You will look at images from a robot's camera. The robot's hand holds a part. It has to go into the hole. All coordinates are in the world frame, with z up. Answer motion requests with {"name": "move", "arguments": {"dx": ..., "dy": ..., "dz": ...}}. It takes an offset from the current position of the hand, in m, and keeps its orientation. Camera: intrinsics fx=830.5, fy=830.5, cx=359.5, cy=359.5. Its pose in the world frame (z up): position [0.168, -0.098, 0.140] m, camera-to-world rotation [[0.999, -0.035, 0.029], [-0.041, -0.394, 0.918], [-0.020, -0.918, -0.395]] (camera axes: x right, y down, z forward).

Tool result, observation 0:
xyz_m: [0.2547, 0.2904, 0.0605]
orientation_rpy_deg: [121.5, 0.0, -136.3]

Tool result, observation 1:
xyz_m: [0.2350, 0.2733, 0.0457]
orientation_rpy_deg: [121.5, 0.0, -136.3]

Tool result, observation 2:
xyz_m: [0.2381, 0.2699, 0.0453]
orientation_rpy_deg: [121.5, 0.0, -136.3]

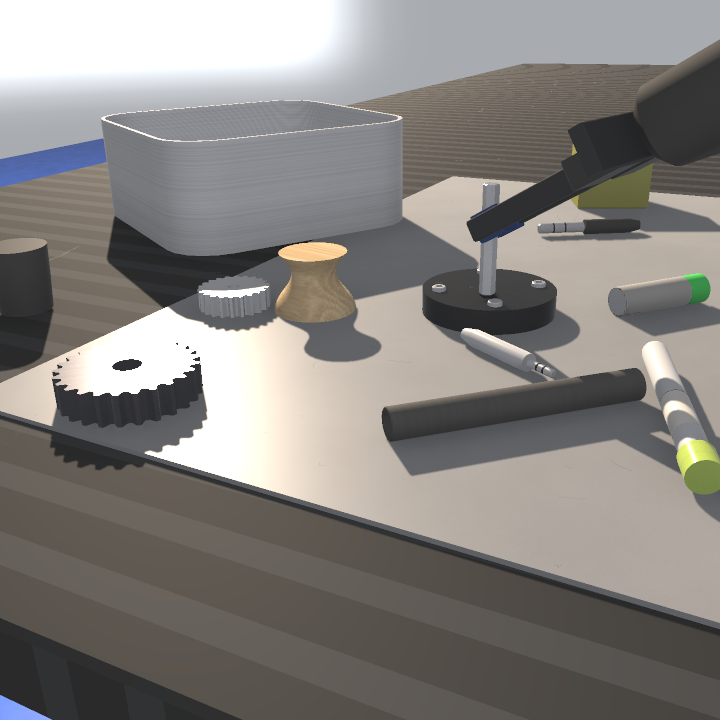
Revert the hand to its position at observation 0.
{"name": "move", "arguments": {"dx": 0.0166, "dy": 0.0205, "dz": 0.0152}}
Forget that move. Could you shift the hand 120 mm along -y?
{"name": "move", "arguments": {"dx": 0.0000, "dy": -0.1200, "dz": 0.0000}}
